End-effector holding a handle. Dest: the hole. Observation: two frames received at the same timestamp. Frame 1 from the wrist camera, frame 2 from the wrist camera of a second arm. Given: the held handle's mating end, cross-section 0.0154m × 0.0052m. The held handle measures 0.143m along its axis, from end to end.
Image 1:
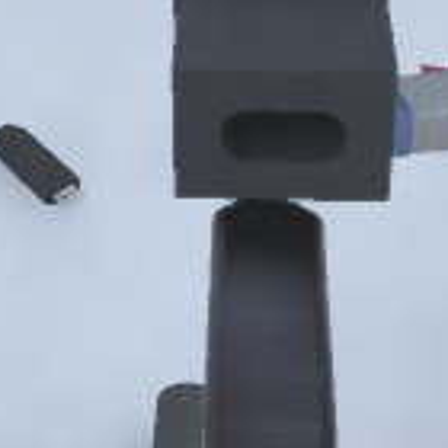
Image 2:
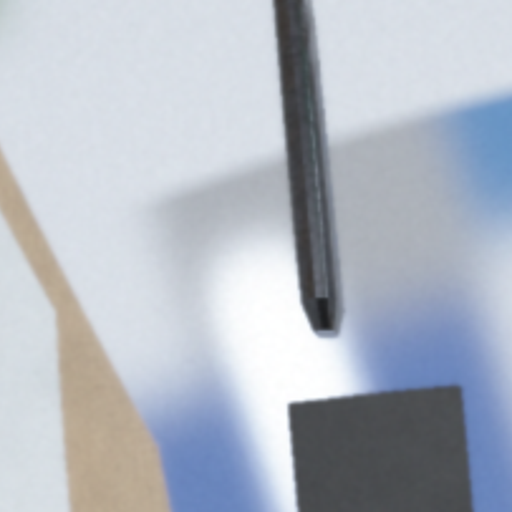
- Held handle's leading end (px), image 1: x=268, y=209
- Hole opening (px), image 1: x=283, y=137
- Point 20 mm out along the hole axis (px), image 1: x=285, y=209
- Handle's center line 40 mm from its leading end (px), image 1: x=269, y=383
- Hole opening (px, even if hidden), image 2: x=374, y=400
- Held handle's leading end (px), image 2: x=325, y=335
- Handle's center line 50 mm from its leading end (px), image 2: x=296, y=24
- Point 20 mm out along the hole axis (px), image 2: x=360, y=260
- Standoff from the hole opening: 10 mm
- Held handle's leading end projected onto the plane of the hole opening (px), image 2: x=332, y=405
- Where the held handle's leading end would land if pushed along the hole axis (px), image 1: x=267, y=172
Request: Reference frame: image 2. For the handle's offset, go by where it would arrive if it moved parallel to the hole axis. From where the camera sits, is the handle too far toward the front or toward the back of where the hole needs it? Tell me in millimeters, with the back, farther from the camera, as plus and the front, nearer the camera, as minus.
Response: +2 mm
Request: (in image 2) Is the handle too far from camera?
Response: Yes
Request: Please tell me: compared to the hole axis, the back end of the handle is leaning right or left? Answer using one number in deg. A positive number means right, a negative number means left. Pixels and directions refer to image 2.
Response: 0.0
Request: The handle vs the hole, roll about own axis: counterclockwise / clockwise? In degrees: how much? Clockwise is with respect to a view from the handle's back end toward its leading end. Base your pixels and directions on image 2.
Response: Clockwise, 3.4°
